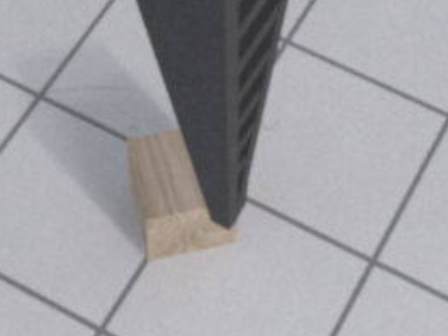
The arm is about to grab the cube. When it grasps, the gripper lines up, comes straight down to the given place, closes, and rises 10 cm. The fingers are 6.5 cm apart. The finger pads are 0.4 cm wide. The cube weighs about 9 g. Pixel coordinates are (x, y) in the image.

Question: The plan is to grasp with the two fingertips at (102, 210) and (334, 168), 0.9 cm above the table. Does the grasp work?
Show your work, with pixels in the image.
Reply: Way in: clear.
The fingers overlap it by 1.6 cm from their tips.
Width at the pads: 2.4 cm
Once gripped, the pads press on it head-on.
Weight: about 9 g
Center of mass: (182, 191), 0.1 cm horizontally from the middle of where it's gripped
The pads can hold that.
Answer: Yes
